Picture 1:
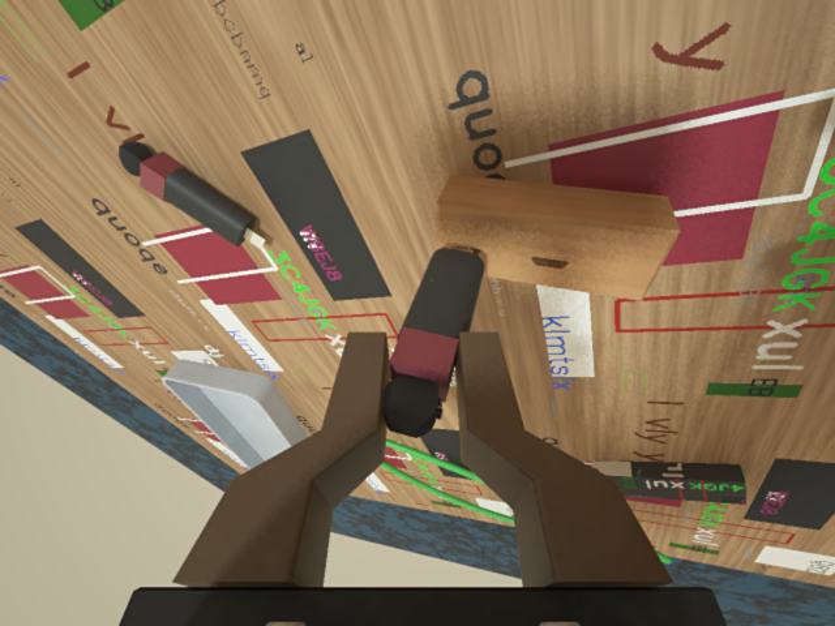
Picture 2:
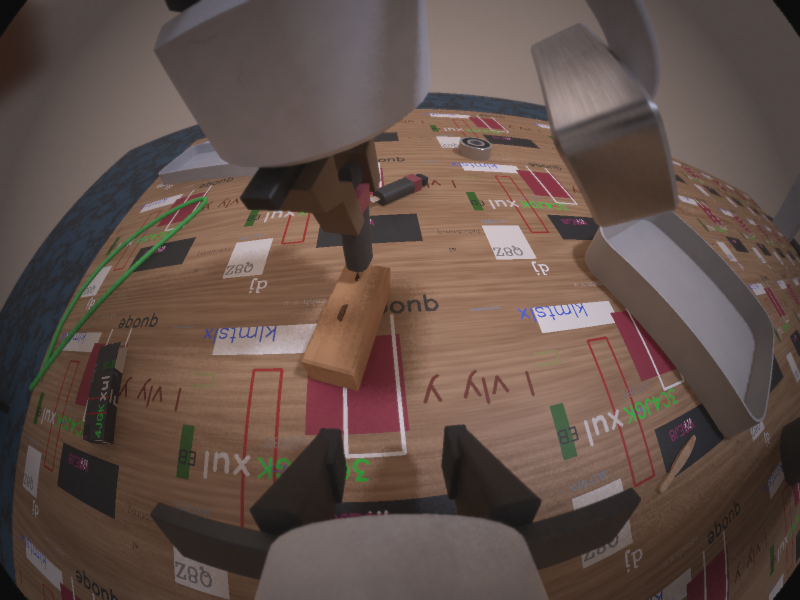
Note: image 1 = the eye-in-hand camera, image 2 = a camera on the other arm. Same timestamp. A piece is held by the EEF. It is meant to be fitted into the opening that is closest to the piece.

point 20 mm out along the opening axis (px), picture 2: (354, 249)
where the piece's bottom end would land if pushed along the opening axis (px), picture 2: (361, 273)
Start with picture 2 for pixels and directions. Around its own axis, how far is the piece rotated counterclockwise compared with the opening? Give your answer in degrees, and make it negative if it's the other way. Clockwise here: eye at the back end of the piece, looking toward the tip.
-3.2
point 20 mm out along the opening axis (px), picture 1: (455, 289)
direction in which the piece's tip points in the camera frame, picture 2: [-0.01, 0.61, 0.79]
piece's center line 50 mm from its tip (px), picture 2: (351, 195)
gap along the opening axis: 1.7 mm
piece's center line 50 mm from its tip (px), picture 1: (422, 370)
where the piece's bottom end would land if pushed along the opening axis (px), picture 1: (463, 247)
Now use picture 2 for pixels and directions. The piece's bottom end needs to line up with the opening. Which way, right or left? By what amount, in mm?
left, 2.0 mm
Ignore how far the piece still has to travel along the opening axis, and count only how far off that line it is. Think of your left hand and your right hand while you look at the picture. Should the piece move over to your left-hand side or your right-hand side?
It should move over to the left-hand side.
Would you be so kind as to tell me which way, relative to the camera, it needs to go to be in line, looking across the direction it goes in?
Toward the camera
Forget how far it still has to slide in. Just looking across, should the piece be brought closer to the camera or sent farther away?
closer
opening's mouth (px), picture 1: (468, 251)
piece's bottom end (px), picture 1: (462, 249)
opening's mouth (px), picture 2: (357, 275)
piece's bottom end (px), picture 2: (361, 271)
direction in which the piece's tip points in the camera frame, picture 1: [0.26, -0.69, 0.68]
